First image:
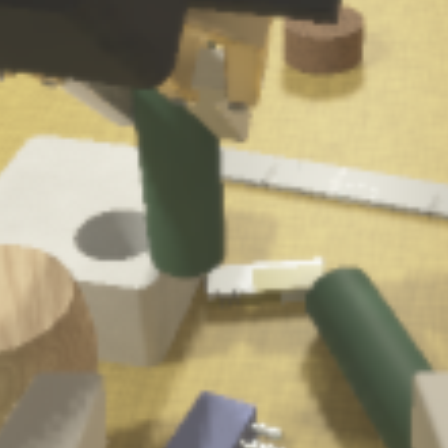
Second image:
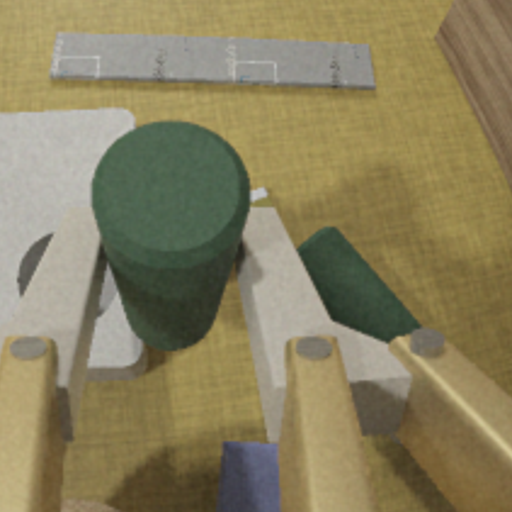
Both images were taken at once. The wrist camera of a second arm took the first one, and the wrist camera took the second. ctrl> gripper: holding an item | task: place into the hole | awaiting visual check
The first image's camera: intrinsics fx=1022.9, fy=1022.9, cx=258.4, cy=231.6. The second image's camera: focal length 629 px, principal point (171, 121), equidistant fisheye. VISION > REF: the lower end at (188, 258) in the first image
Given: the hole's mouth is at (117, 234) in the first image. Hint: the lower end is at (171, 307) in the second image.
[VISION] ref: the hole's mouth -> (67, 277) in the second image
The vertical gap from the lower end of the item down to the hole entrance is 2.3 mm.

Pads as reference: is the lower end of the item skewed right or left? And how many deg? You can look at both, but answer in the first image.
0°
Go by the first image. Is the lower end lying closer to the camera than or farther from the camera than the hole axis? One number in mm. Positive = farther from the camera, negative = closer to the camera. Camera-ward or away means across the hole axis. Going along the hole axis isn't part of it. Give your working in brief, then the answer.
The first image: lower end at (188, 258), hole at (117, 234)
The second image: lower end at (171, 307), hole at (67, 277)
Let g be the gap along the axis, d the offset away from the first image's camera, and s the offset to the right in the first image
s ≈ 22.2 mm
In the first image it looks -10.5 mm out along the axis: 0.81 g + 0.59 d - 0.02 s = -10.5
In the second image it looks -20.6 mm out along the axis: 0.31 g + 0.95 d - 0.1 s = -20.6
Solving: g = 2.2 mm, d = -20.1 mm
=> -20.1
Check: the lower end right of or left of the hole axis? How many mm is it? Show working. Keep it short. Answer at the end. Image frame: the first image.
Lower end at (188, 258), hole at (117, 234)
Gap along the axis ≈ 2.3 mm
Pushed straight in, it lands at (189, 264)
Its miss has a component of 68.2 px right
Scale that way ≈ 3.07 px/mm
Offset = 68.2 / 3.07 = 22.2 mm
=> 22.2 mm right
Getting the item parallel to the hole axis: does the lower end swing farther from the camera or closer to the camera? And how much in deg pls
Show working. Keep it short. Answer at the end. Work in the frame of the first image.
If it were straight, the item would be seen about 52° from end-on
It's seen about 52° from end-on
Its rear end leans 52 - 52 = 0°
=> 0°
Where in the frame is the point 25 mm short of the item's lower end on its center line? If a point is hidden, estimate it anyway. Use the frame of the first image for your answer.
(183, 193)
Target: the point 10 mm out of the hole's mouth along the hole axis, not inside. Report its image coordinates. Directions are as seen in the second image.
(61, 267)
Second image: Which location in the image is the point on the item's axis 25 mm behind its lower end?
(171, 283)
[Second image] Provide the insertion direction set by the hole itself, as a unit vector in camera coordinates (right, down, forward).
[0.00, 0.50, 0.87]
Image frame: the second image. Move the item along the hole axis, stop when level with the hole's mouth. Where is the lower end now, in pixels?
(171, 309)
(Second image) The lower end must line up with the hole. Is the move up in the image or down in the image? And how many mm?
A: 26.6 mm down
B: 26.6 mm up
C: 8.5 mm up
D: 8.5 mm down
C
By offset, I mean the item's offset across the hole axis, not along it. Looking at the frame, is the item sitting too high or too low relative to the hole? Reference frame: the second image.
Too low
